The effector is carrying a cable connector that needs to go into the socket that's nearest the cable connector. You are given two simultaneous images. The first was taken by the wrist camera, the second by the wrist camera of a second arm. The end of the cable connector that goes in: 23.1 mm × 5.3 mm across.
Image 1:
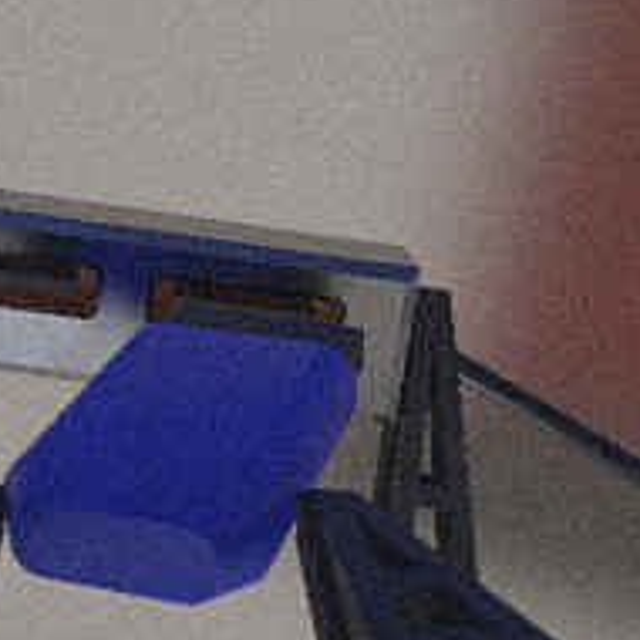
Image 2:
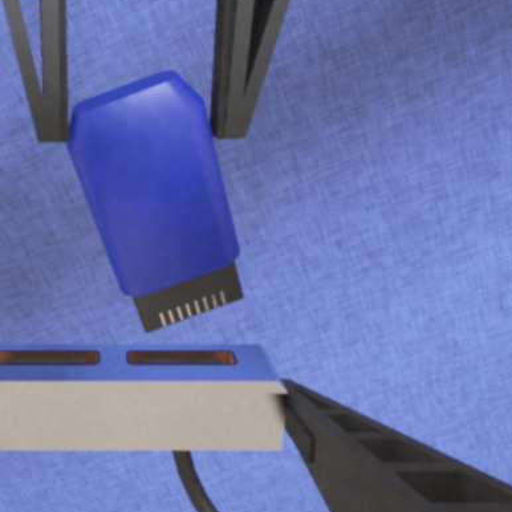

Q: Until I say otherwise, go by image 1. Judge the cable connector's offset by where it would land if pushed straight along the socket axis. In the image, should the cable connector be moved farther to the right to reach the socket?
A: No
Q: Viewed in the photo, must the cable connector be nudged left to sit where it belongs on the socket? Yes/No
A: Yes
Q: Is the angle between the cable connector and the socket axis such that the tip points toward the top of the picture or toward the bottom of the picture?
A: up
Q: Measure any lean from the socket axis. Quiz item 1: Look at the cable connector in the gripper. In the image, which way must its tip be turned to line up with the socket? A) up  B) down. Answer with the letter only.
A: B
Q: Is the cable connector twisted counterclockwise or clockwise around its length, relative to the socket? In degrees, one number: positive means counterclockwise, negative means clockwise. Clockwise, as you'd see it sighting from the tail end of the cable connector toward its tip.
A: 7
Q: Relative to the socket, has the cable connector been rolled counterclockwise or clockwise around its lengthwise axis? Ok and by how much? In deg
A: 7° counterclockwise
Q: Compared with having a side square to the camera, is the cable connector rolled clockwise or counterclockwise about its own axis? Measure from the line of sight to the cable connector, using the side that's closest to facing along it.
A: counterclockwise
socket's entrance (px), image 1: (246, 313)
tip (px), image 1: (268, 336)
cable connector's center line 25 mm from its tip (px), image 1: (203, 426)
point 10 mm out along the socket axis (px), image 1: (250, 333)
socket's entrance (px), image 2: (181, 357)
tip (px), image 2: (192, 310)
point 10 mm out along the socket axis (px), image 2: (182, 317)
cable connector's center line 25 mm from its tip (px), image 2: (162, 214)
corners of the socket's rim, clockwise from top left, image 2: (128, 351), (230, 351), (235, 363), (129, 363)
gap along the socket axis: 11.6 mm
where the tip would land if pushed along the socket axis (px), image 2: (189, 356)
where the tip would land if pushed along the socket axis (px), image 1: (262, 313)
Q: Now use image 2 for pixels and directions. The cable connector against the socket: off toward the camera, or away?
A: away
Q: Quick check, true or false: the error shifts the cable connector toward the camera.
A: False
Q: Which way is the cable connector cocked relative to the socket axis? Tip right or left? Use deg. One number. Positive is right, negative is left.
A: 16
